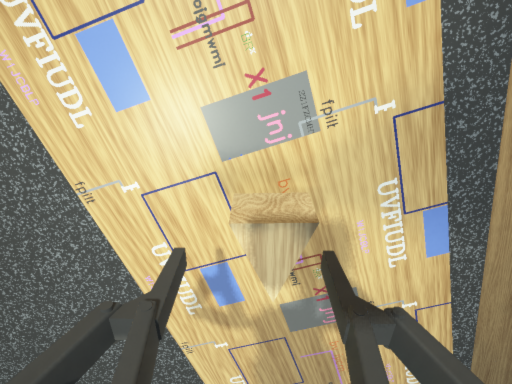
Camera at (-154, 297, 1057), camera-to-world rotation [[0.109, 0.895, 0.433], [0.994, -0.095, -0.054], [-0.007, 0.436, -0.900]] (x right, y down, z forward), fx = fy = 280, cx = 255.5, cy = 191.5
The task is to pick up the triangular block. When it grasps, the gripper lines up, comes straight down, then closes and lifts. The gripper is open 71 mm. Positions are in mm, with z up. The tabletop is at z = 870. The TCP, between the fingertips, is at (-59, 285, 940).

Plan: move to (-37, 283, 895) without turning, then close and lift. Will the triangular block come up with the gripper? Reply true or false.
true

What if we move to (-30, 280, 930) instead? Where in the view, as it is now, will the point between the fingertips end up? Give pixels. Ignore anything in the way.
(251, 286)

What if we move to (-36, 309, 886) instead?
(291, 233)

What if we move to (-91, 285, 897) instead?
(248, 170)

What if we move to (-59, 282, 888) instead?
(250, 209)

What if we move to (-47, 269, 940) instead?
(228, 278)

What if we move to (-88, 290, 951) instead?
(259, 222)

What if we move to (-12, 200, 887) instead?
(154, 270)

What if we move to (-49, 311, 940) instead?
(305, 269)
